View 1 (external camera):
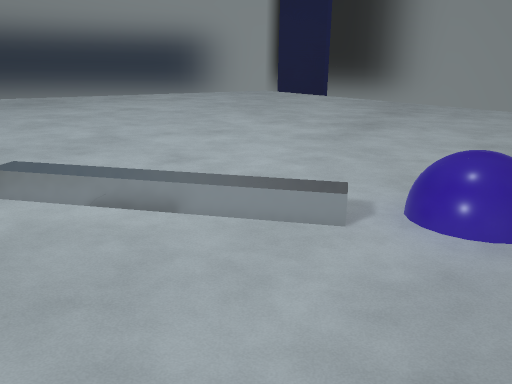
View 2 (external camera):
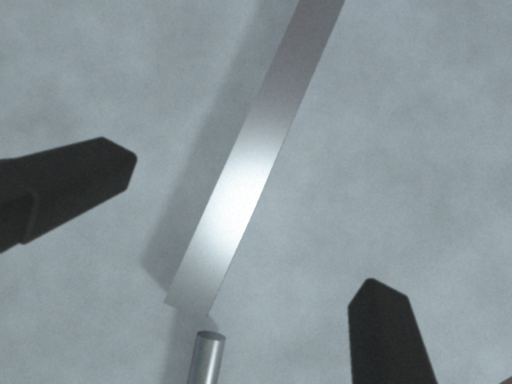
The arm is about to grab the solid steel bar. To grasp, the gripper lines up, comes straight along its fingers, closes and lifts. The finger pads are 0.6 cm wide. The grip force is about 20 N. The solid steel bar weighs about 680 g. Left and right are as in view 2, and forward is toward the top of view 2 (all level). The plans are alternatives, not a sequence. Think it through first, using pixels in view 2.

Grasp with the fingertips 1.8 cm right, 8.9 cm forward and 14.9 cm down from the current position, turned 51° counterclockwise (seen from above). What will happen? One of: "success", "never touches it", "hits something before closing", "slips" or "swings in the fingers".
Open fingertips: (243, 101) and (317, 69)
Their height above the table: 0.5 cm
Way in: a finger hits the solid steel bar at (317, 63).
Answer: hits something before closing

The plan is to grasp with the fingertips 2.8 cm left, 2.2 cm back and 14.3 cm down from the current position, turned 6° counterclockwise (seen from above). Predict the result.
Open fingertips: (161, 253) and (242, 286)
Their height above the table: 1.1 cm
Way in: clear.
The fingers overlap it by 0.8 cm from their tips.
Width at the pads: 2.4 cm
Once gripped, the pads press on it head-on.
Weight: about 680 g
Center of mass: (258, 147)
That's more twist than the pads can resist.
Answer: It swings in the fingers, since they grip too far from its center of mass.

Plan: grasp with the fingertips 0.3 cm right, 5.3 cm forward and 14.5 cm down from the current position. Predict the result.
Open fingertips: (219, 121) and (294, 159)
Their height above the table: 0.9 cm
Way in: clear.
The fingers overlap it by 1.0 cm from their tips.
Width at the pads: 2.5 cm
Once gripped, the pads press on it head-on.
Weight: about 680 g
Center of mass: (258, 147)
The pads can hold that.
Answer: It's held firmly, and lifts cleanly.

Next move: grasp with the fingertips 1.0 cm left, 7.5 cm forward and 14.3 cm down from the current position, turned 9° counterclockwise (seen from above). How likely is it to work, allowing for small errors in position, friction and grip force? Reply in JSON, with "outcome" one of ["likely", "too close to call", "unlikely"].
Open fingertips: (195, 90) and (274, 116)
Their height above the table: 1.1 cm
Way in: a finger hits the solid steel bar at (273, 125).
Answer: {"outcome": "unlikely"}
